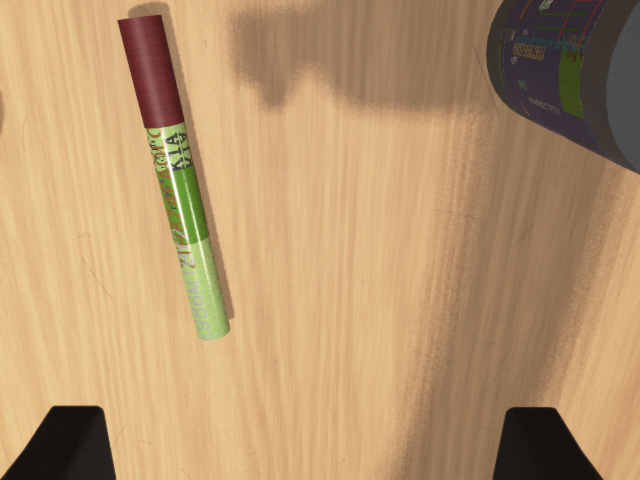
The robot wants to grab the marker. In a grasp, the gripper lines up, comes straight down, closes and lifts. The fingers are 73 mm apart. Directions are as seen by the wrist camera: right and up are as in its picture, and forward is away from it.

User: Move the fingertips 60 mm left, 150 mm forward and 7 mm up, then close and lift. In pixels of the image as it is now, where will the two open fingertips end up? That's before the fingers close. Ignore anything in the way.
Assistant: (111, 306) and (266, 307)

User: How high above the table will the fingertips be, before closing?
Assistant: 6 mm

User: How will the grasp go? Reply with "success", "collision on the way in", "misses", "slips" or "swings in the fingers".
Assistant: success
